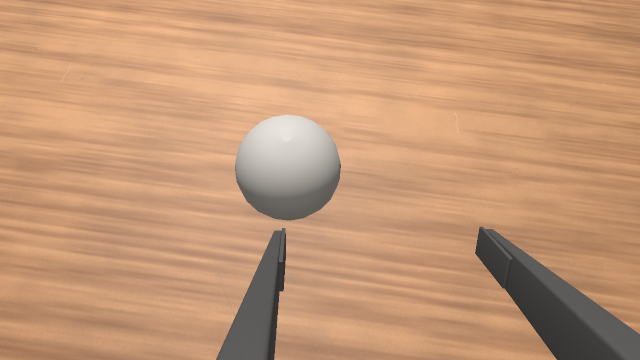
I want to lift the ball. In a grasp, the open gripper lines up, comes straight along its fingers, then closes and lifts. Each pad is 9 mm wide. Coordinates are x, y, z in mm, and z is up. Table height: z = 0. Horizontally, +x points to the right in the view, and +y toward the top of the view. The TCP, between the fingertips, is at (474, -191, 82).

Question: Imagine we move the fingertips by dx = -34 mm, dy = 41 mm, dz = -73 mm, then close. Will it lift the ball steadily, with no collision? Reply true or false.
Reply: false
